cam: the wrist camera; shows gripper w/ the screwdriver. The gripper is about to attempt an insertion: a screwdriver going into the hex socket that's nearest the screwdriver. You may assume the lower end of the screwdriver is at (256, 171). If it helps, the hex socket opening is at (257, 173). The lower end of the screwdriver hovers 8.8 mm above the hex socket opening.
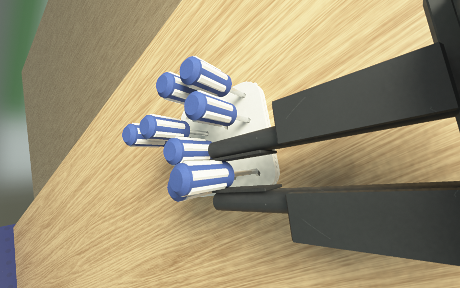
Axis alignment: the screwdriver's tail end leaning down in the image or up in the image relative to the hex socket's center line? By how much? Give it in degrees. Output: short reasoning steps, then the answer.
Leading end at (256, 171)
50 mm back along its center line: (215, 175)
If it were straight, that would be at (222, 176)
The difference has a component of 2.2 px up in the image
At about 1.5 px/mm, that's 2.2 / 1.5 = 1.5 mm
Its tail end leans asin(1.5 / 50) = 2° that way, so its leading end points down in the image
=> up, 2 deg
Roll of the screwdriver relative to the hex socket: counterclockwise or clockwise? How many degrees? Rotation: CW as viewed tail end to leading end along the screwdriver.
Can't tell exactly from this view: somewhere between 26 deg clockwise and 23 deg counterclockwise. A closer look or another angle would help.
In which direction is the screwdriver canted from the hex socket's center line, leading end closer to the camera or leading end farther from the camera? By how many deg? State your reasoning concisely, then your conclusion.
Leading end at (256, 171)
50 mm back along its center line: (215, 175)
If it were straight, that would be at (222, 176)
The difference has a component of 7.5 px farther from the camera
At about 1.18 px/mm, that's 7.5 / 1.18 = 6.4 mm
Its tail end leans asin(6.4 / 50) = 7° that way, so its leading end points closer to the camera
=> closer, 7 deg
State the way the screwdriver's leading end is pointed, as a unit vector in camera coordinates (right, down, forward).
[0.67, 0.04, 0.74]
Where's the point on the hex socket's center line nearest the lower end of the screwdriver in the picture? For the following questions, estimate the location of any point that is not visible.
(253, 174)
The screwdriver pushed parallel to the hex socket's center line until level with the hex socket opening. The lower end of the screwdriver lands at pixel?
(260, 170)
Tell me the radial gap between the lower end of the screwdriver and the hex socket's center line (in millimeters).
4.1 mm
